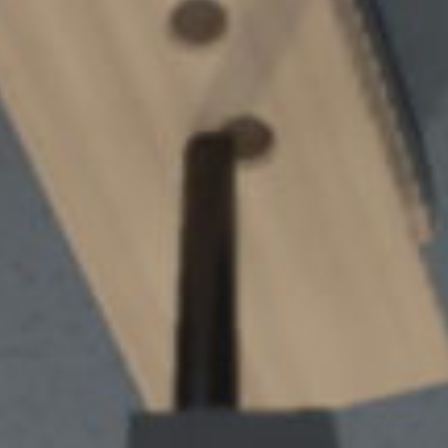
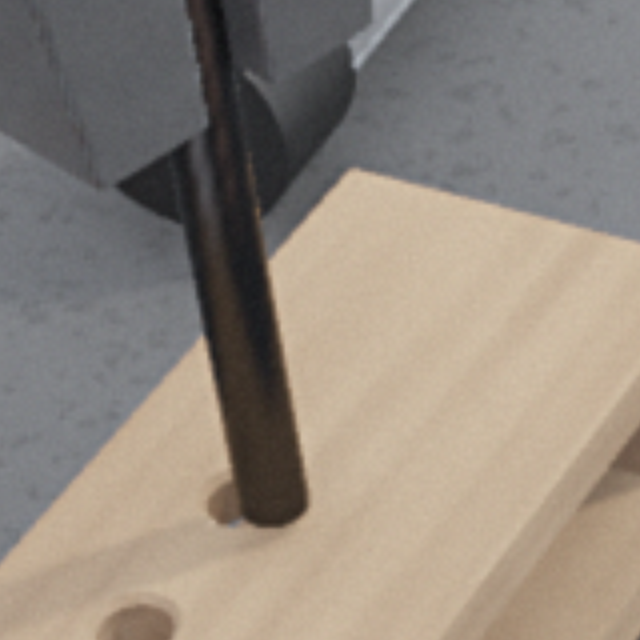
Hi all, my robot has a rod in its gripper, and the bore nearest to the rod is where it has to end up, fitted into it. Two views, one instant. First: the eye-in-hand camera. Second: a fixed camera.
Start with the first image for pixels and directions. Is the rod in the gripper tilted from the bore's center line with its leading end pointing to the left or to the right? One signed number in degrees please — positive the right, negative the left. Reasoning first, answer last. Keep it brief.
Leading end at (209, 149)
20 mm back along its center line: (207, 340)
If it were straight, that would be at (207, 340)
The difference has a component of 0.0 px to the right
At about 13.75 px/mm, that's 0.0 / 13.75 = 0.0 mm
Its tail end leans asin(0.0 / 20) = 0° that way
Final answer: 0
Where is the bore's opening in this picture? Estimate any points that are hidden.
(245, 142)
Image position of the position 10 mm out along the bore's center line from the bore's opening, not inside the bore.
(248, 228)
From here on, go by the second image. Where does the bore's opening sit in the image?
(242, 496)
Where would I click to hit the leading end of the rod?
(275, 508)
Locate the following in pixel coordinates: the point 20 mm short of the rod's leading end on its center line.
(230, 268)
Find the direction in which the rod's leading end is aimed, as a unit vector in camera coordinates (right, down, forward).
[0.03, 0.74, 0.68]
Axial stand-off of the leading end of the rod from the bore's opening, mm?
0.6 mm
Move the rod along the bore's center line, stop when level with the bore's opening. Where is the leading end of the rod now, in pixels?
(276, 515)
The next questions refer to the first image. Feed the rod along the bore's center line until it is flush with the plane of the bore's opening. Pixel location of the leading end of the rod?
(209, 144)
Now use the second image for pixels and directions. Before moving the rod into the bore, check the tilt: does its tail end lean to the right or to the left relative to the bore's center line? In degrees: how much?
0 deg
